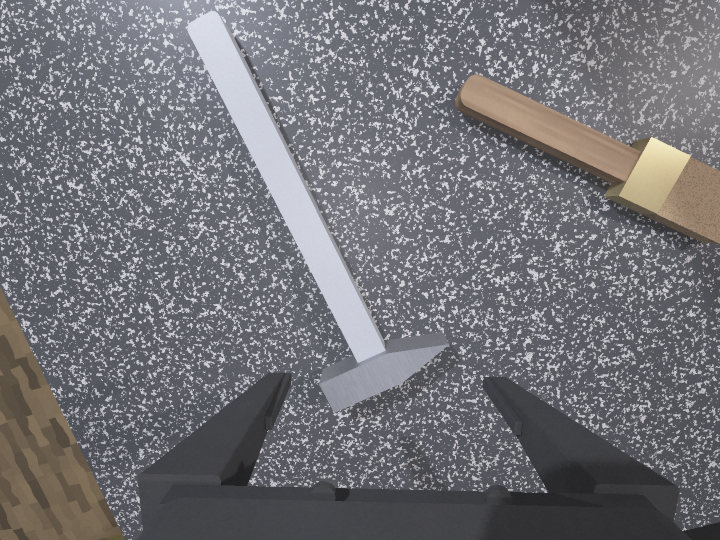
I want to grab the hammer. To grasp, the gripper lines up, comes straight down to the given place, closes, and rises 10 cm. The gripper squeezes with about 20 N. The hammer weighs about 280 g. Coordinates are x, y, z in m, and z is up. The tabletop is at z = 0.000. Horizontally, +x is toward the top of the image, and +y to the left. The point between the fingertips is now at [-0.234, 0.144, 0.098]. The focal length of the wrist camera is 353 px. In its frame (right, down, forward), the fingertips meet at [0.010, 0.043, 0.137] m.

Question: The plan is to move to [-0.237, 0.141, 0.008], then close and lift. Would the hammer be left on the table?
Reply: No.

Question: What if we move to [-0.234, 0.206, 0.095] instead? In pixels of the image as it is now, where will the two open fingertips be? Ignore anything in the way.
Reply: [136, 374] and [322, 377]

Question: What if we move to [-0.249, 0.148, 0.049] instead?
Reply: [303, 361] and [442, 364]
